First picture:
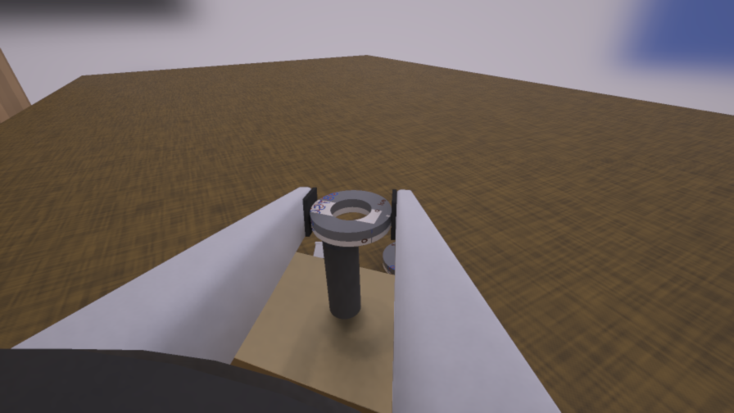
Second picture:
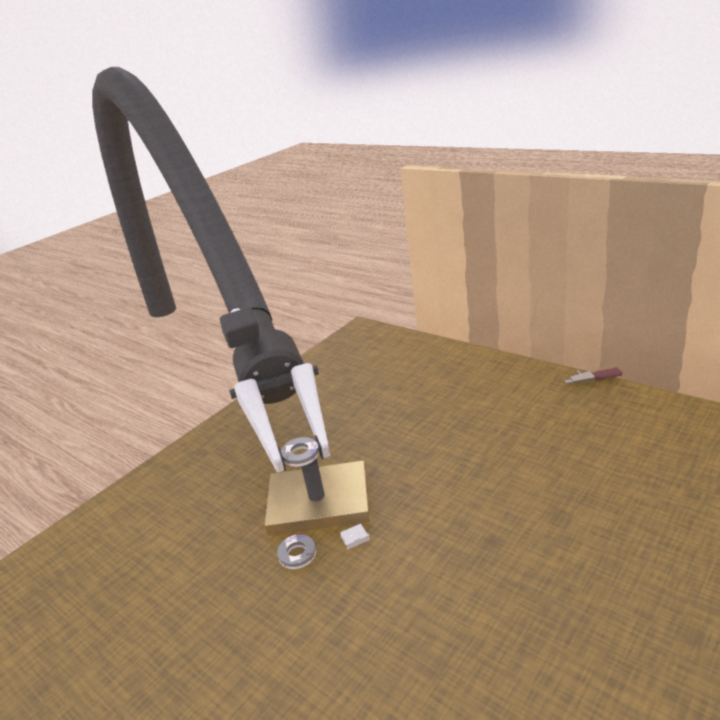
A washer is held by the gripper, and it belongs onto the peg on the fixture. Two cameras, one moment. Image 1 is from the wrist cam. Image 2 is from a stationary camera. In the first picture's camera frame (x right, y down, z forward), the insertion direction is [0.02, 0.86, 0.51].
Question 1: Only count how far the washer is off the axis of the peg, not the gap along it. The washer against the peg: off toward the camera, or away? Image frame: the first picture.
toward the camera
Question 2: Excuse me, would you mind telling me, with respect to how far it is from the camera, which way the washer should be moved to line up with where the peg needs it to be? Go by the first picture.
Farther from the camera
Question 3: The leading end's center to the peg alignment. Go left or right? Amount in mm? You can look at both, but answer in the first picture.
Left, 5.5 mm
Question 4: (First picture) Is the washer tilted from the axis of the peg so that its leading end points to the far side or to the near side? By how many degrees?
0°
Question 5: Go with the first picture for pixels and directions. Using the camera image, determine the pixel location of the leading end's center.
[351, 222]
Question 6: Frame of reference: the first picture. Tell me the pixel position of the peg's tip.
[340, 238]
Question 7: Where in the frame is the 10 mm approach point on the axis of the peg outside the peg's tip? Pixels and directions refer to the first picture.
[338, 220]
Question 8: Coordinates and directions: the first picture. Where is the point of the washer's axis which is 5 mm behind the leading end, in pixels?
[351, 213]
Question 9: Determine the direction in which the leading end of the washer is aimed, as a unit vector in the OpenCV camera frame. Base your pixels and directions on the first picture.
[0.02, 0.86, 0.51]
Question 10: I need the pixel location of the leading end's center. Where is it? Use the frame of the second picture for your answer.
[300, 454]
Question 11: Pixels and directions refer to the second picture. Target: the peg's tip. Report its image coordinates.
[308, 461]
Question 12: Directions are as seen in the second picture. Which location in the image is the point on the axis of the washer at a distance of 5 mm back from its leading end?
[299, 450]
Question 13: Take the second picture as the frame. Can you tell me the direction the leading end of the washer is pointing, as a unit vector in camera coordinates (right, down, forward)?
[0.14, 0.85, 0.50]
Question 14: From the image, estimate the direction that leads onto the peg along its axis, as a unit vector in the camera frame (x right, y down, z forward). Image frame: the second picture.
[0.14, 0.85, 0.50]
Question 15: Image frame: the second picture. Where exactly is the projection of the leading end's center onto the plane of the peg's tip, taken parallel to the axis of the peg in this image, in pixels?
[302, 462]
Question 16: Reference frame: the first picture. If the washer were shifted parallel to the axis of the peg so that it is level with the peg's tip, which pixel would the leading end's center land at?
[352, 240]
